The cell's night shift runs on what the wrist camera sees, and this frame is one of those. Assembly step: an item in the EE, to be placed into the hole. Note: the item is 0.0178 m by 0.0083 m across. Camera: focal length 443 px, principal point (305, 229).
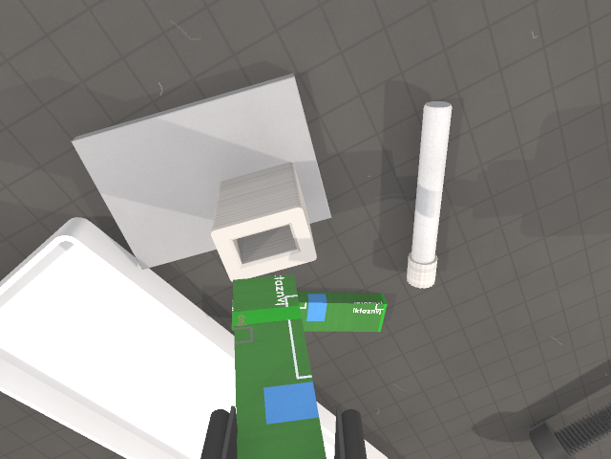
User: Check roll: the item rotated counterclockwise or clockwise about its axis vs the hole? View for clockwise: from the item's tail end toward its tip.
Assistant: Clockwise

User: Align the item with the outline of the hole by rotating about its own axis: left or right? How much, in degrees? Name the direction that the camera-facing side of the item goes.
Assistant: 14.4° left

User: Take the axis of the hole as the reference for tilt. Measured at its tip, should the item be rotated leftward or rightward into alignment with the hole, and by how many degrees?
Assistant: Rightward, 3.1°

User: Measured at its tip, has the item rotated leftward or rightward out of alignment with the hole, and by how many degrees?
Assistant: Leftward, 3.1°

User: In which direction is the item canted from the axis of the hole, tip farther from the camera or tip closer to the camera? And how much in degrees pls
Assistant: 9.0° closer

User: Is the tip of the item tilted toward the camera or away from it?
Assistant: toward

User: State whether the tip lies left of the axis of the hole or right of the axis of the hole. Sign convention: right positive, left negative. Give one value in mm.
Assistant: -0.7

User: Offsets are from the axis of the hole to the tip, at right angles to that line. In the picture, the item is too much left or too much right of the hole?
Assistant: Too much left

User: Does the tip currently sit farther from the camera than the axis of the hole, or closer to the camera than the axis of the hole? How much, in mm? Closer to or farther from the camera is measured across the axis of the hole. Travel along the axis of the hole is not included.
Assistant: 2.0 mm farther

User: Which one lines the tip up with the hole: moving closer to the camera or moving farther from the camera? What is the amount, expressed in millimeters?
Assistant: 2.0 mm closer

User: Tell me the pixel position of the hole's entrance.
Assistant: (265, 246)

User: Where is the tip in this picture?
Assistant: (264, 286)

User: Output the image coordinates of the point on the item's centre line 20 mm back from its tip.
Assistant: (269, 340)

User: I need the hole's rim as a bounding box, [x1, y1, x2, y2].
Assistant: [232, 225, 297, 265]

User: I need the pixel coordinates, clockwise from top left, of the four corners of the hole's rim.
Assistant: (232, 241), (289, 225), (297, 250), (242, 265)

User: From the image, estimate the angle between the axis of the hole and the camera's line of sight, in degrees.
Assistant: 31.8

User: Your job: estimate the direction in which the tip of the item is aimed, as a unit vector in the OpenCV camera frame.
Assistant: [-0.14, -0.62, 0.77]

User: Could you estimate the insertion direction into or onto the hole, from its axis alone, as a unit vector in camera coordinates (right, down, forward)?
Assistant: [-0.10, -0.49, 0.86]

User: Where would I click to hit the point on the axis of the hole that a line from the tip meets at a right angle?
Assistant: (266, 280)
